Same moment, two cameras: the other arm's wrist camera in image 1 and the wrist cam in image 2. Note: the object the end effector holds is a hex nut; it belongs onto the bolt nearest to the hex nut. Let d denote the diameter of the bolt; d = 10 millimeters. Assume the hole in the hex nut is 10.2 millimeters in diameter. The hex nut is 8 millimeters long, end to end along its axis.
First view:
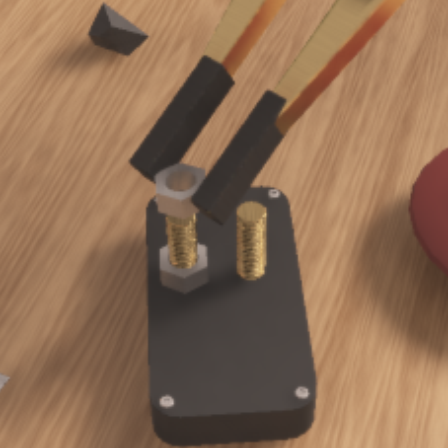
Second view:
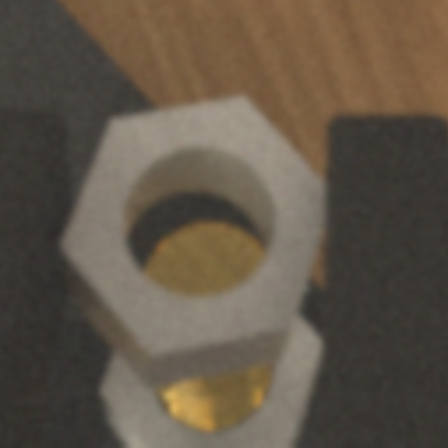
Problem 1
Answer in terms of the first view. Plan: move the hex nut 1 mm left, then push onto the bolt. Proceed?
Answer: Not yet. Swing the hex nut's back end 3° right and 3° toward the camera, pivoting on its leading end. Then make that move, and guide it straight on.
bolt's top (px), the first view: (180, 215)
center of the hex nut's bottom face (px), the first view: (183, 200)
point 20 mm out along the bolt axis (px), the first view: (178, 170)
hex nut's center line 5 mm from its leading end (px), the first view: (181, 189)
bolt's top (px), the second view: (208, 286)
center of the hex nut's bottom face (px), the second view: (193, 261)
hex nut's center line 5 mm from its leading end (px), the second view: (197, 237)
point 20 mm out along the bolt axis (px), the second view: (203, 189)
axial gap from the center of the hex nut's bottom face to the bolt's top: 7 mm
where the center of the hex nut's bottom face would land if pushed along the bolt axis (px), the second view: (195, 292)
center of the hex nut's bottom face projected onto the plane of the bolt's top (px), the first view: (183, 215)
